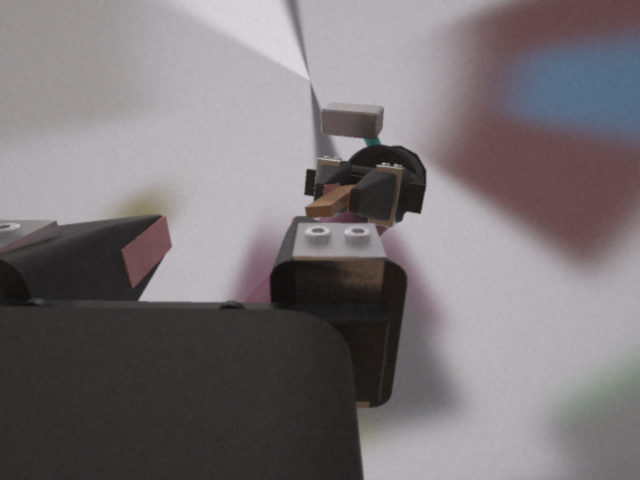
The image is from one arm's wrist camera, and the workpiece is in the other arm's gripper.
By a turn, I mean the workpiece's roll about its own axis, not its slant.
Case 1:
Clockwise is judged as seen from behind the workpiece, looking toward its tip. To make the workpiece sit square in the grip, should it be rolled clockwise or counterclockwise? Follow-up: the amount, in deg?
Counterclockwise, 13.6°

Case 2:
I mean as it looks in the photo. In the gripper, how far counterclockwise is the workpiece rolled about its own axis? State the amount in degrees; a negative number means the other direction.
13.6

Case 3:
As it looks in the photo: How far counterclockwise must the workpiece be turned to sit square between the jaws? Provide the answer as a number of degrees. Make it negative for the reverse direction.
-13.6
